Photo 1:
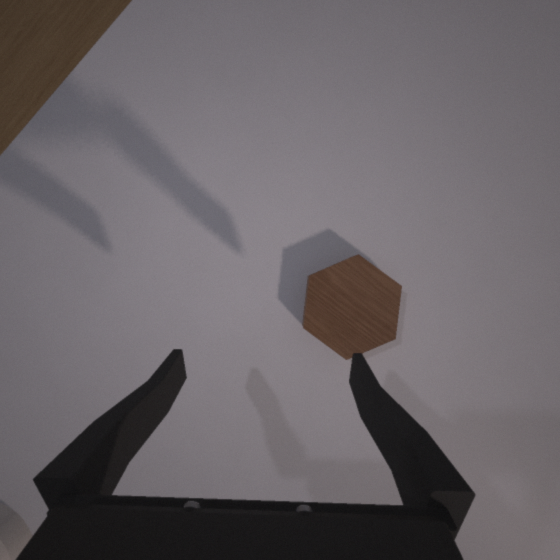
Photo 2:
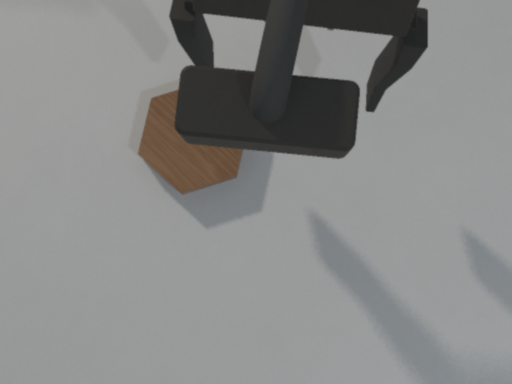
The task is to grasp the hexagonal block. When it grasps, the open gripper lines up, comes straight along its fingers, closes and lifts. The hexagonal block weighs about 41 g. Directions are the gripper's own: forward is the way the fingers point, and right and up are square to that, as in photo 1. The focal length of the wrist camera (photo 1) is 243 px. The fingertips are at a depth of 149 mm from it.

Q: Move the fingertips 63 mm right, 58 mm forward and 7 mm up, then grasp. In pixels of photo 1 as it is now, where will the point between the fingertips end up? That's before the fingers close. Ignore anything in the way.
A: (348, 312)

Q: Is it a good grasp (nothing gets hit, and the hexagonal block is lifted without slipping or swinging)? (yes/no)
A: yes
